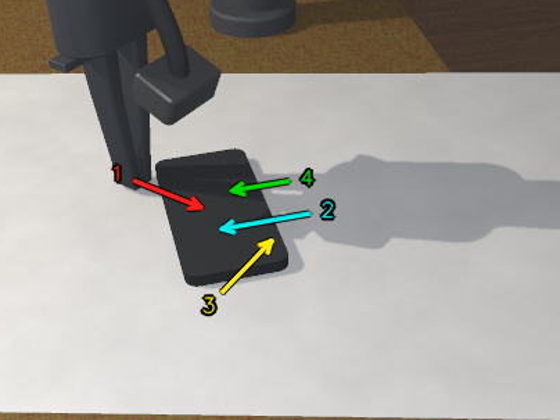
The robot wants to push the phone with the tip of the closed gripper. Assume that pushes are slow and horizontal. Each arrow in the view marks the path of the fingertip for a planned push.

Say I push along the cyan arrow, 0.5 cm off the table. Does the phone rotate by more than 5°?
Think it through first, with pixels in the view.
The push goes from (308, 213) to (222, 229).
In the view, it goes mostly left.
The center of mass is at (217, 211).
The push's line passes below the center of mass.
Pushing left, below the center of mass, turns it clockwise.
Answer: Yes.
